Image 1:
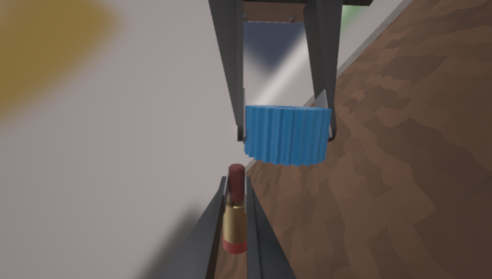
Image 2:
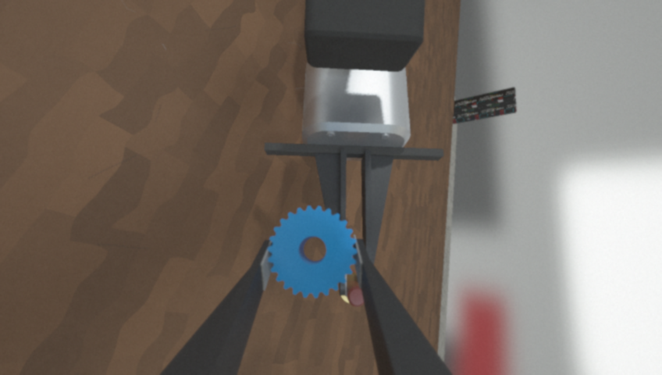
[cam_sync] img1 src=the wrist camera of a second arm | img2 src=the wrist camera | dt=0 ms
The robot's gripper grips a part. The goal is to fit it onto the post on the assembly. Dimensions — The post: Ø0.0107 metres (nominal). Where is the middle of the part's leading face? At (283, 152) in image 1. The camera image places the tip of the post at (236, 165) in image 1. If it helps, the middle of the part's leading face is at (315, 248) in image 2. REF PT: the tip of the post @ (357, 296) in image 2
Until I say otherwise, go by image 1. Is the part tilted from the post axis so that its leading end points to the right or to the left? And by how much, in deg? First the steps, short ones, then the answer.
Leading end at (283, 152)
20 mm back along its center line: (286, 111)
If it were straight, that would be at (285, 111)
The difference has a component of 0.8 px to the right
At about 2.18 px/mm, that's 0.8 / 2.18 = 0.4 mm
Its rear end leans asin(0.4 / 20) = 1° that way, so its leading end points to the left
So: 1° left
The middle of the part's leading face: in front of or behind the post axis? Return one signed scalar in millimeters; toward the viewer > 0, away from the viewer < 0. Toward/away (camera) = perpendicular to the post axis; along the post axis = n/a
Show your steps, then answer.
Image 1: leading end at (283, 152), post at (236, 165)
Image 2: leading end at (315, 248), post at (357, 296)
Let g be the gap along the axis, d the offset away from image 1's camera, and s the offset to the right in image 1
s ≈ 25.3 mm
In image 1 it looks 6.3 mm out along the axis: 0.94 g + 0.34 d - 0.04 s = 6.3
In image 2 it looks -29.7 mm out along the axis: 0.23 g + 0.78 d - 0.59 s = -29.7
Solving: g = 16.4 mm, d = -23.8 mm
So: 23.8
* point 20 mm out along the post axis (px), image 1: (236, 134)
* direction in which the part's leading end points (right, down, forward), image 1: [-0.03, 0.98, 0.21]
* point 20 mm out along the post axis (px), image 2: (362, 305)
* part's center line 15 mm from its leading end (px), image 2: (313, 249)
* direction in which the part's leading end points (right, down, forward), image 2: [-0.01, 0.21, 0.98]
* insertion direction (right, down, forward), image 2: [-0.03, 0.21, 0.98]
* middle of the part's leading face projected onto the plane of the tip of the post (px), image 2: (316, 248)
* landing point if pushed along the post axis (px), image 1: (281, 184)
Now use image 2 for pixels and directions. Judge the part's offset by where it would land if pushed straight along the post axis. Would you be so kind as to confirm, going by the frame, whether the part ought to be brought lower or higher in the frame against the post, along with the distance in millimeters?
Lower, 26.2 mm
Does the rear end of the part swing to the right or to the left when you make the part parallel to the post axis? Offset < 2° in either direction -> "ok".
ok
